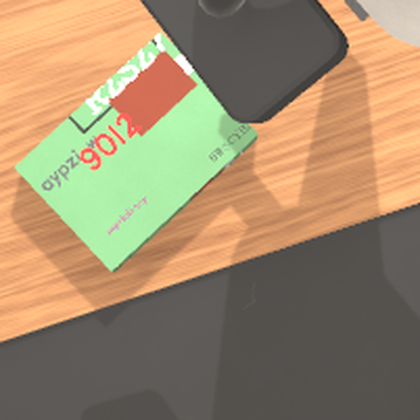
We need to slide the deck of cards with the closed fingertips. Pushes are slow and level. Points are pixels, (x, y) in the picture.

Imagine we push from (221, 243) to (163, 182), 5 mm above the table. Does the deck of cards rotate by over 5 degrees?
No
